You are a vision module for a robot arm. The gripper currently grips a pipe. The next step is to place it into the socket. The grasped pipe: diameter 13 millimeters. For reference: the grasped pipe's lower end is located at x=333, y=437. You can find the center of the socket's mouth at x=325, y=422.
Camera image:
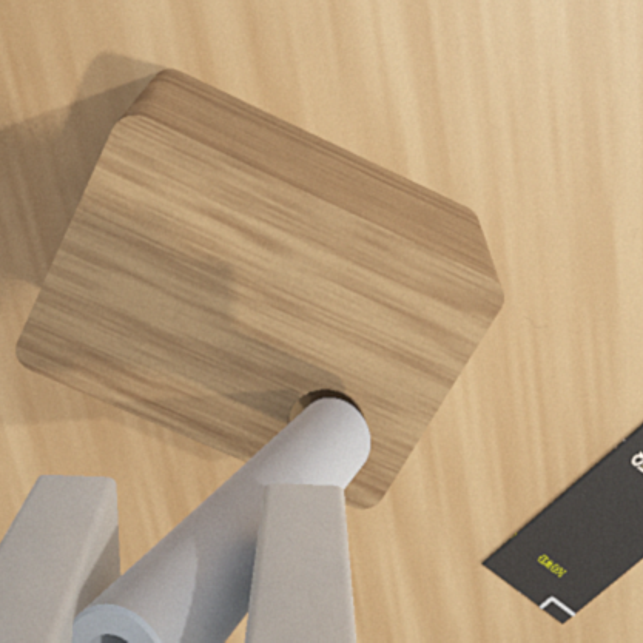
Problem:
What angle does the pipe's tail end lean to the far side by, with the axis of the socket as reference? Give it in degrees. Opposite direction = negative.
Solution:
-17
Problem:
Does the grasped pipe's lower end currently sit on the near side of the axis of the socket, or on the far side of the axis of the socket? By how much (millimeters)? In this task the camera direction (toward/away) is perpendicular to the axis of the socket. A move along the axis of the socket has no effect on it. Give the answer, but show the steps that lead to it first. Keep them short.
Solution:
Tip at x=333, y=437, socket at x=325, y=422
Gap along the axis ≈ 8.9 mm
Pushed straight in, it lands at x=334, y=404
Its miss has a component of 18.9 px to the near side
Scale that way ≈ 4.79 px/mm
Offset = 18.9 / 4.79 = 3.9 mm
Answer: 3.9 mm to the near side
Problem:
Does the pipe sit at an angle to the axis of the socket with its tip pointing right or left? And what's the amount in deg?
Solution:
19 degrees right
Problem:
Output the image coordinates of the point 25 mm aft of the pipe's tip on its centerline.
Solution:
x=274, y=500
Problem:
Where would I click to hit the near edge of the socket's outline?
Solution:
x=326, y=390
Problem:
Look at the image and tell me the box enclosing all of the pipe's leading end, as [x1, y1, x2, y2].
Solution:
[298, 398, 369, 476]
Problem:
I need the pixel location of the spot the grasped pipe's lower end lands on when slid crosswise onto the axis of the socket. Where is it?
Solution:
x=324, y=456
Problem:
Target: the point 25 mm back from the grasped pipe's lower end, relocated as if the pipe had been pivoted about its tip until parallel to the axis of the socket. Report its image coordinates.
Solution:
x=330, y=555
